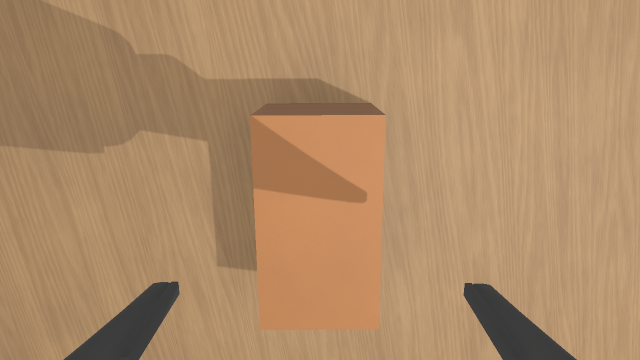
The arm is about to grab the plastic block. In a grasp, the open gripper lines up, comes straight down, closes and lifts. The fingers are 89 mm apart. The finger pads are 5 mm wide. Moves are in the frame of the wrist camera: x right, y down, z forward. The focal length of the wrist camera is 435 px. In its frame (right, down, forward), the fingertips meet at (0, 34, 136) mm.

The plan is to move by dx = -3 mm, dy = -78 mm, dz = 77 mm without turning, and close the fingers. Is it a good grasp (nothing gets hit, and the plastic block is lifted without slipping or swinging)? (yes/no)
no

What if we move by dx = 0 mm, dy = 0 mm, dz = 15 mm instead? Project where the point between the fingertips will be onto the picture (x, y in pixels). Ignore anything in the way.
(321, 277)

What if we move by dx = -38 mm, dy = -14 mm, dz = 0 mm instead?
(199, 244)

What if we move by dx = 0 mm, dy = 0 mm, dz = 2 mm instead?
(321, 286)

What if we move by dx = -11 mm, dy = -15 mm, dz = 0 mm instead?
(287, 240)

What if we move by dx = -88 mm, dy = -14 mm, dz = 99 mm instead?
(156, 217)

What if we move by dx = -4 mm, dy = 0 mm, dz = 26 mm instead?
(311, 270)
